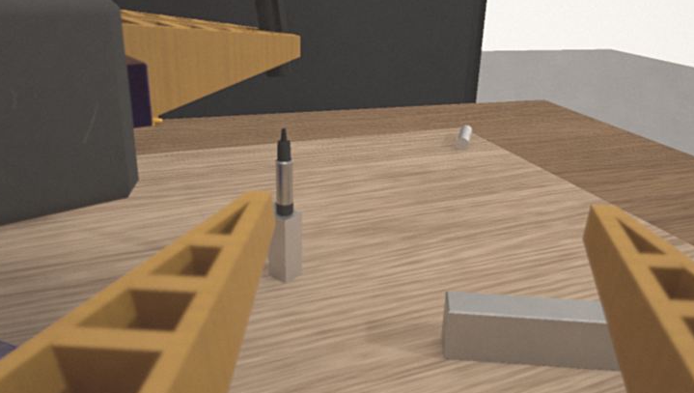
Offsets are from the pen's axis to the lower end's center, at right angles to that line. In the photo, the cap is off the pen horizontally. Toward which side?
The left side
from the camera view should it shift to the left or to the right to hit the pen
to the right
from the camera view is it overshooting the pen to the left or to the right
to the left
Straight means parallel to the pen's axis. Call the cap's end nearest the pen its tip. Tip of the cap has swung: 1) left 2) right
2
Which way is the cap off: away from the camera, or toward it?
toward
